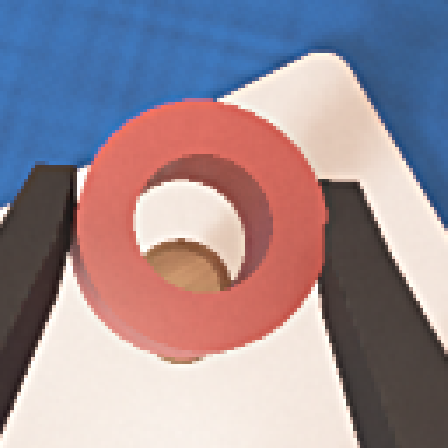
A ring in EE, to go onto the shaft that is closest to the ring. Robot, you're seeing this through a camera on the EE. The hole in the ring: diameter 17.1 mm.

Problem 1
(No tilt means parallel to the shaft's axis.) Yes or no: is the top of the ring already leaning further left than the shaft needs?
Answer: no
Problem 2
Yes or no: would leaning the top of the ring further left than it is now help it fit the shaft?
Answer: yes
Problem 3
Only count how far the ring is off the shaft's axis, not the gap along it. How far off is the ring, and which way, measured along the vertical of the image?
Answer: 5.0 mm toward the top
